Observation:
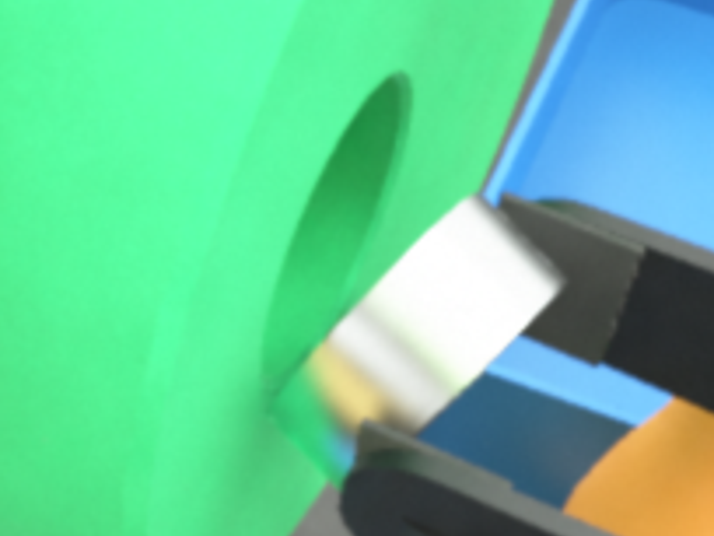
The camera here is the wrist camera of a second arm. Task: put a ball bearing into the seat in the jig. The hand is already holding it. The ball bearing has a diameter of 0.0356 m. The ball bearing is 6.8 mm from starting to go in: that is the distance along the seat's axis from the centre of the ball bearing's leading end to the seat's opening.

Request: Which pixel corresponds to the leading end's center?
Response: (370, 306)
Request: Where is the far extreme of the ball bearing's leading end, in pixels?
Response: (384, 303)
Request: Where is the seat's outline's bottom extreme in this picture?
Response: (275, 381)
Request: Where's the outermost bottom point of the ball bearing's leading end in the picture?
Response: (267, 414)
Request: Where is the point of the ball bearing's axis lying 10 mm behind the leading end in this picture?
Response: (428, 366)
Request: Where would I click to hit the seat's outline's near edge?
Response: (302, 218)
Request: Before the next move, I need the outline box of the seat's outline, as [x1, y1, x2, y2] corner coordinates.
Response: [264, 80, 408, 381]
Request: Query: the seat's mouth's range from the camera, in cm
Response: 19.5 cm
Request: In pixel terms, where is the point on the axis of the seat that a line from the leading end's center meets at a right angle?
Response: (388, 259)
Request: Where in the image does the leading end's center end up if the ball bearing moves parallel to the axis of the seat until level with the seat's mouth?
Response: (320, 284)
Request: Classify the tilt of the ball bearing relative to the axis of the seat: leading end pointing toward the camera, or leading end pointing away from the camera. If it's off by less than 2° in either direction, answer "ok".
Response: toward
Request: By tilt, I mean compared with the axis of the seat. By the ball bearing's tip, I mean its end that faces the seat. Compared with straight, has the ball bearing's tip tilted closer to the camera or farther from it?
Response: Closer to the camera.
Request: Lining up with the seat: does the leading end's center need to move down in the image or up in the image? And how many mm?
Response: up, 5.7 mm
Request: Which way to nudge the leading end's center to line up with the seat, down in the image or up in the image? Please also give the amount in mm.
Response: up, 5.7 mm
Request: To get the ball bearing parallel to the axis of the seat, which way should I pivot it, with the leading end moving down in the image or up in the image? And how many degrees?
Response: down, 21°
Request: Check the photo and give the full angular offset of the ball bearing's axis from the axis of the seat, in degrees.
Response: 22°
